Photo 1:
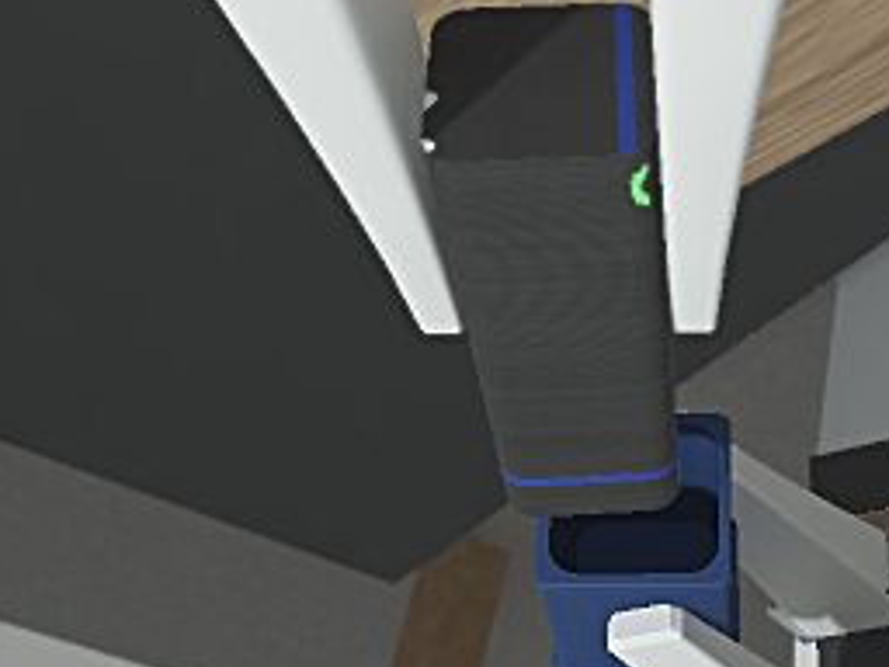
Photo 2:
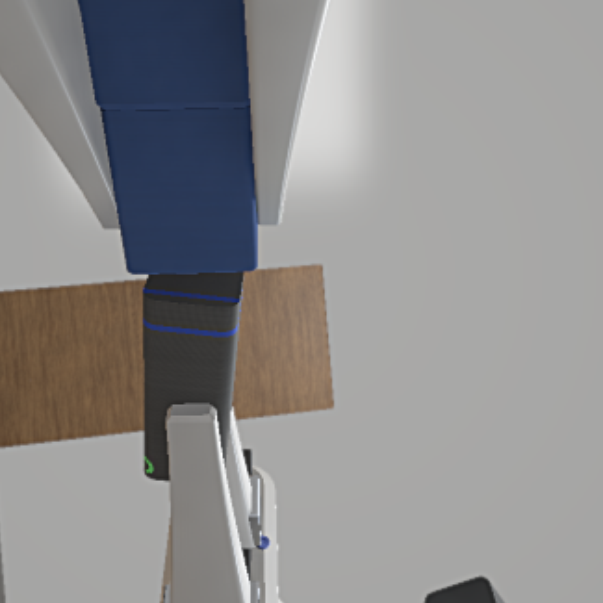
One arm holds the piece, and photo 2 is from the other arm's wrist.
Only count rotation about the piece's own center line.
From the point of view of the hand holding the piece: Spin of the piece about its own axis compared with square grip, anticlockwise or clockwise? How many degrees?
3 deg anticlockwise
